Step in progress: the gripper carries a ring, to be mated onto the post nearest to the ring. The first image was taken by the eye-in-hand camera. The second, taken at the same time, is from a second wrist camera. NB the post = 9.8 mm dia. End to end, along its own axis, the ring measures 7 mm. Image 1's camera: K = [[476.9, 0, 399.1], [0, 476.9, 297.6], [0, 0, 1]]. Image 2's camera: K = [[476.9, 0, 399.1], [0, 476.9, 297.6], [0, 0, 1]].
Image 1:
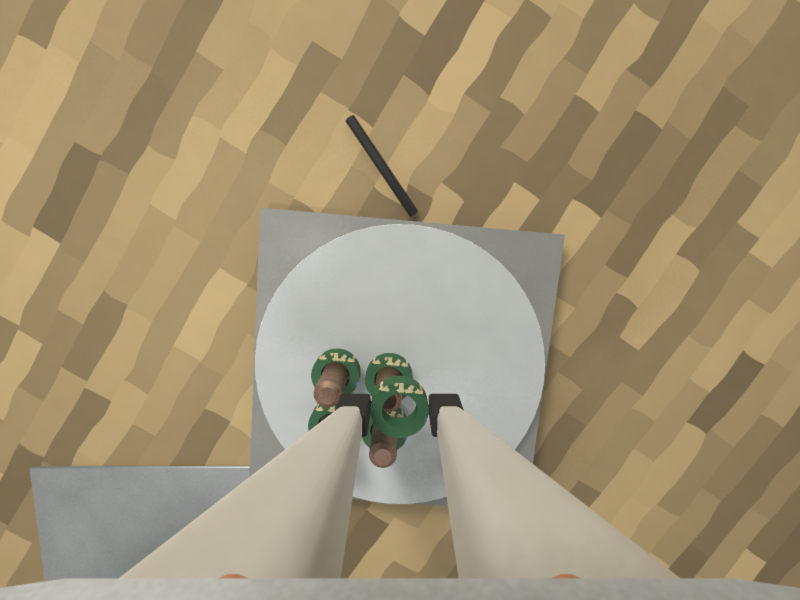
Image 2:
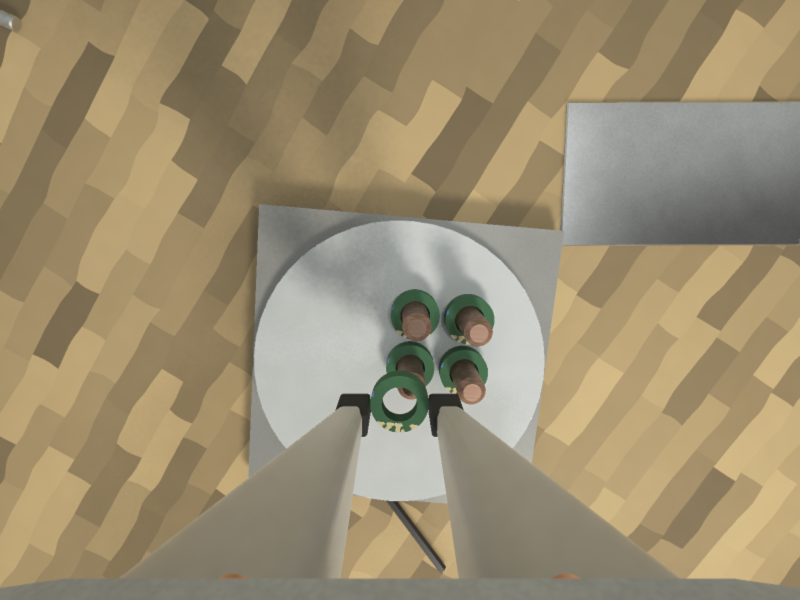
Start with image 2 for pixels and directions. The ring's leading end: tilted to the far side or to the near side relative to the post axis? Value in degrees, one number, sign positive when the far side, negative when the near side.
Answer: 2.0
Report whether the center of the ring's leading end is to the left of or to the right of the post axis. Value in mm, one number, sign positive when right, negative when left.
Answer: -4.1
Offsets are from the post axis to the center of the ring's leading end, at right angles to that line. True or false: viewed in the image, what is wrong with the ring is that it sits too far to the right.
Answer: False
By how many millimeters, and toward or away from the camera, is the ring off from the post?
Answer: 1.4 mm away from the camera.
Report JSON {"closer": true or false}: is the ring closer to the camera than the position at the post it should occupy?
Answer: {"closer": false}
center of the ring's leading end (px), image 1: (399, 402)
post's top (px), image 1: (387, 400)
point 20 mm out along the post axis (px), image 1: (385, 425)
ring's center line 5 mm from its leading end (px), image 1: (399, 408)
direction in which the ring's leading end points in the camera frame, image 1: [-0.01, -0.19, 0.98]
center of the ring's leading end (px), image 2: (399, 397)
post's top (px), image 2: (411, 387)
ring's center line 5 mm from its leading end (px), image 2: (399, 402)
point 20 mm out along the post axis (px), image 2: (413, 410)
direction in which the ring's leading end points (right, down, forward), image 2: [0.01, -0.12, 0.99]
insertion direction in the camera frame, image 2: [0.00, -0.16, 0.99]
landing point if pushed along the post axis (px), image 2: (399, 392)
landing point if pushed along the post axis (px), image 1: (399, 396)
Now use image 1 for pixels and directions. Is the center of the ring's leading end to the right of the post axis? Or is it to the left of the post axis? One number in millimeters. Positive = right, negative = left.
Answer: 3.9
